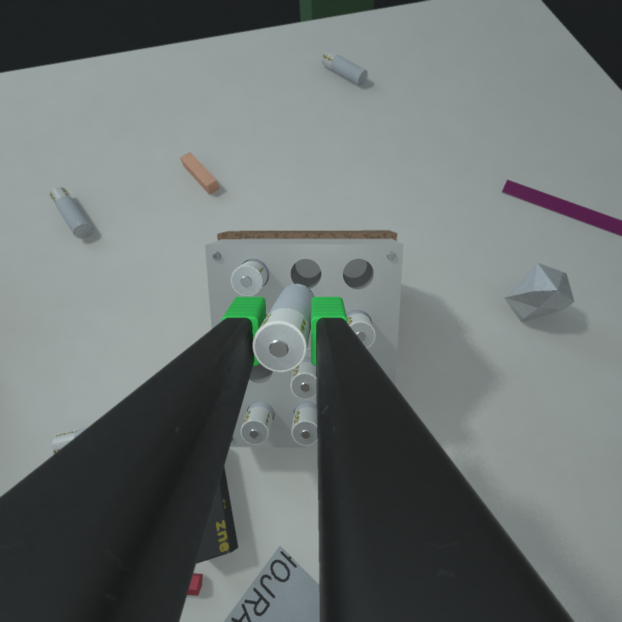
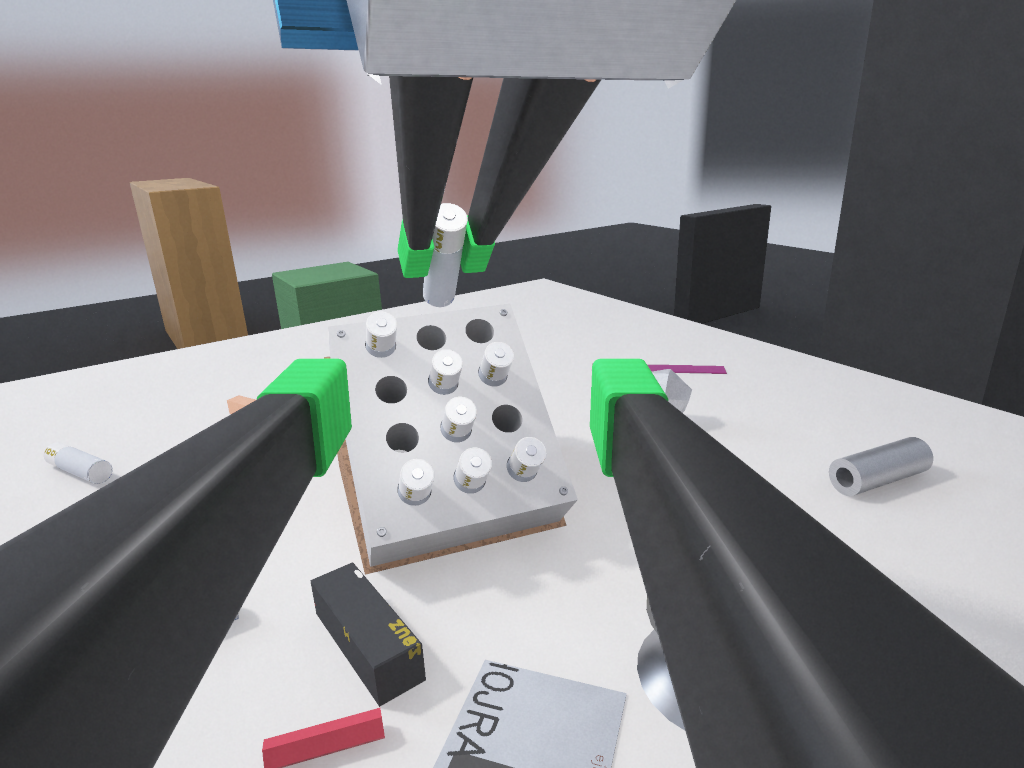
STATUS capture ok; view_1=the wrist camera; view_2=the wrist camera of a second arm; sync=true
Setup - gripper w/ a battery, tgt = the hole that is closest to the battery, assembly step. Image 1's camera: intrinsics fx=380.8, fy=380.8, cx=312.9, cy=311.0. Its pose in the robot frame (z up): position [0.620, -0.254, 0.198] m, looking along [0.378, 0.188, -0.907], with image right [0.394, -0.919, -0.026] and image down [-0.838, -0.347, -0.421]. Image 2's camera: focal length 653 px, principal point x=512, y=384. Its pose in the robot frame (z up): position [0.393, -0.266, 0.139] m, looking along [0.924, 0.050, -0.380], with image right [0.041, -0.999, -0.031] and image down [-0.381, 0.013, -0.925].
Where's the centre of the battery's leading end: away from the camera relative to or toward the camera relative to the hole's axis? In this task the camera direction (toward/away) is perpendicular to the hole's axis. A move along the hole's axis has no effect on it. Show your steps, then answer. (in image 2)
Tip at x=438, y=294, hole at x=431, y=337
Gap along the axis ≈ 41.4 mm
Pushed straight in, it lands at x=430, y=344
Its miss has a component of 6.5 px toward the camera
Scale that way ≈ 1.67 px/mm
Offset = 6.5 / 1.67 = 3.9 mm
Answer: toward
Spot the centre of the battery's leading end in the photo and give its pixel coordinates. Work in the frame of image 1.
x=297, y=301
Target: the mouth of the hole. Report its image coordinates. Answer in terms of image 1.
x=305, y=274
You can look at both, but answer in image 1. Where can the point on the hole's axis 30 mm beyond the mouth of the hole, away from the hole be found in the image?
x=302, y=286
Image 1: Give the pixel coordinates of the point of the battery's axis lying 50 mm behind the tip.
x=279, y=347
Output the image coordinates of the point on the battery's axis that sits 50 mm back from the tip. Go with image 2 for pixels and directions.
x=449, y=216
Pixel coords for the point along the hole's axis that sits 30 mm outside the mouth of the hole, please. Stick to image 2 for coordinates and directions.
x=437, y=302
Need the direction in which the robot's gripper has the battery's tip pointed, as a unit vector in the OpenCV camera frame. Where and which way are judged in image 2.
[-0.17, 0.48, 0.86]
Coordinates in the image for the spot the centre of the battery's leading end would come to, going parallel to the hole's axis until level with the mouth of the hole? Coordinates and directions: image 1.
x=303, y=281
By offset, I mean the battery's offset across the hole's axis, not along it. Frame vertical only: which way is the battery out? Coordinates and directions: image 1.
Toward the bottom
